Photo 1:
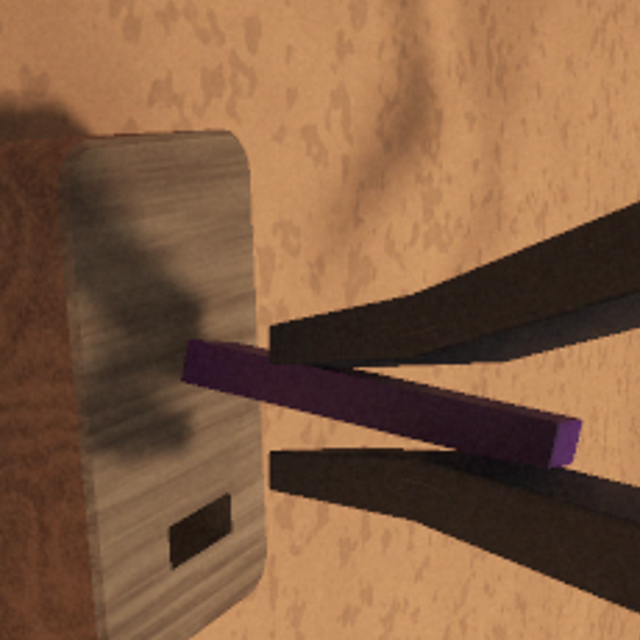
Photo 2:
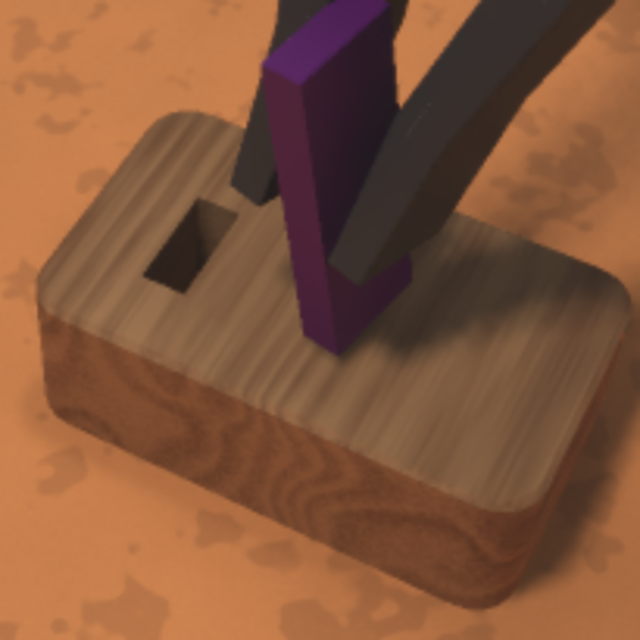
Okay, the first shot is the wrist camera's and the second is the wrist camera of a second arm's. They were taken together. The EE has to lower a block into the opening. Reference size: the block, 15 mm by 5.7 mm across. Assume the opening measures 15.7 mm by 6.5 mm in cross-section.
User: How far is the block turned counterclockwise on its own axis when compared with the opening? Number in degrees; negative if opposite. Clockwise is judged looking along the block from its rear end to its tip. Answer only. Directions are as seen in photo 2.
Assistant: -14
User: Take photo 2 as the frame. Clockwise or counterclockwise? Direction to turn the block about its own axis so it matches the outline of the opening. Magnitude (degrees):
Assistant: Counterclockwise, 14 degrees
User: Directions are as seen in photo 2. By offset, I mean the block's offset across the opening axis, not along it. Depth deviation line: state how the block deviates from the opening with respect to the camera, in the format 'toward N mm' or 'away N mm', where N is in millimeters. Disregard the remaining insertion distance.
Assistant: toward 11 mm
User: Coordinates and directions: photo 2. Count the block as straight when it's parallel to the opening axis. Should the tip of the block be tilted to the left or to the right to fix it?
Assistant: The tip should be tilted to the left.
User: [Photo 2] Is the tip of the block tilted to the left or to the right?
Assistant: The tip is tilted to the right.
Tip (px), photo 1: (211, 361)
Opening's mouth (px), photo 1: (201, 529)
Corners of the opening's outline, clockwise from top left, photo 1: (167, 527), (230, 491), (232, 532), (171, 571)
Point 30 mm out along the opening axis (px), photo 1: (396, 568)
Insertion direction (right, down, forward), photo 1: [-0.84, -0.10, 0.54]
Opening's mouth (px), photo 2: (191, 244)
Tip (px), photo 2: (358, 309)
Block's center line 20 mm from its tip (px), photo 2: (346, 205)
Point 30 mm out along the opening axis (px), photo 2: (193, 85)
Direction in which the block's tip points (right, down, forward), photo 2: [0.16, 0.64, 0.75]
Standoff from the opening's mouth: 3 mm
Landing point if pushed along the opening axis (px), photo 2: (356, 321)
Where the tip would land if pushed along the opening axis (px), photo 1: (195, 359)
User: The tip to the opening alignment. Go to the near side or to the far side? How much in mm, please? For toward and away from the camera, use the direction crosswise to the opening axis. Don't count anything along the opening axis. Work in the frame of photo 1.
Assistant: Far side, 8 mm
